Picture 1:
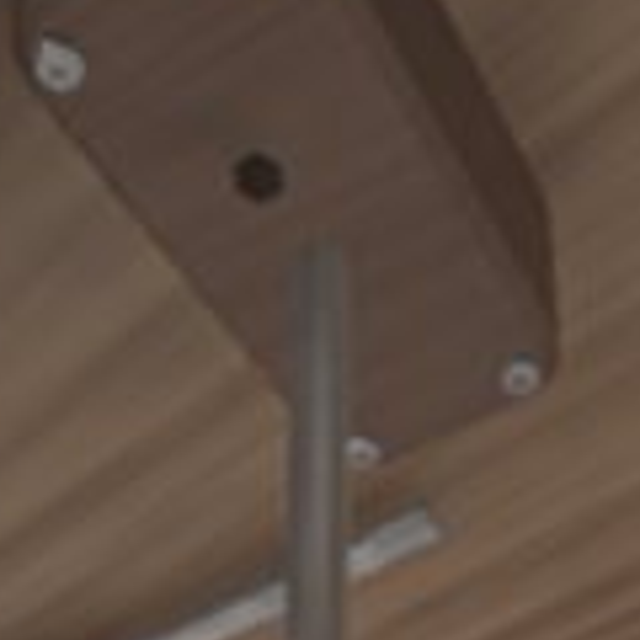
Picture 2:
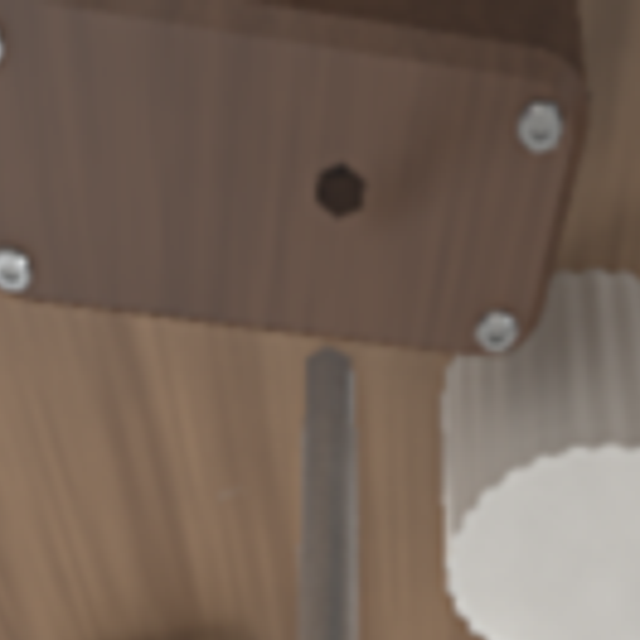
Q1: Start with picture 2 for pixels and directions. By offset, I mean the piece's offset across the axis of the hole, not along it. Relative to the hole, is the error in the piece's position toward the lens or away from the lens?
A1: Away from the lens
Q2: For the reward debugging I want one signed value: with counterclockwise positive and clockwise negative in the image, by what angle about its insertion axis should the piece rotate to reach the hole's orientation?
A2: -8.6°
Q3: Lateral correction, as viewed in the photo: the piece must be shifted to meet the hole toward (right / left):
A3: Right
